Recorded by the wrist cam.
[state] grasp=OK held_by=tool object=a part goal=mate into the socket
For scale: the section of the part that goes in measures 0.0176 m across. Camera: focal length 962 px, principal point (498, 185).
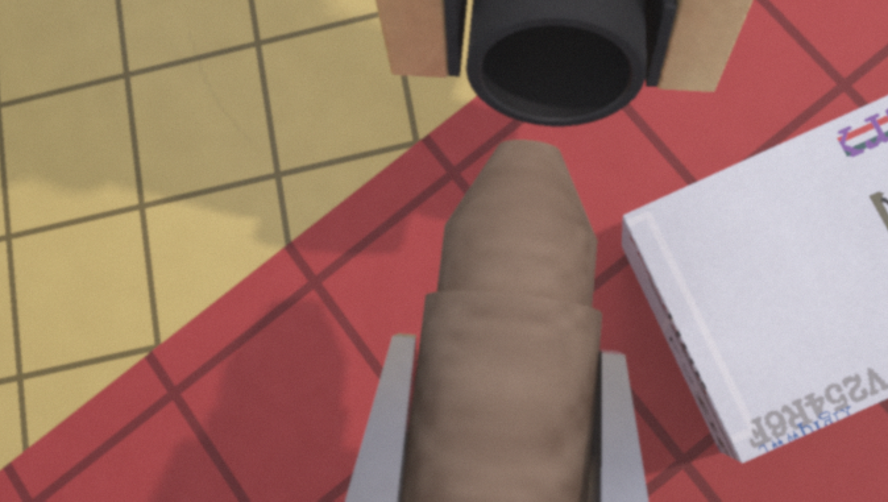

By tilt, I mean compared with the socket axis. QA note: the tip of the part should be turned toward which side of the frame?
Left
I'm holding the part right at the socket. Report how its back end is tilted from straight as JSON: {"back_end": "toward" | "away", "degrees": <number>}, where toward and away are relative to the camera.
{"back_end": "away", "degrees": 18}
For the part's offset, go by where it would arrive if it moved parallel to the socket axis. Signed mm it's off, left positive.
2.7 mm
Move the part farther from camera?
No
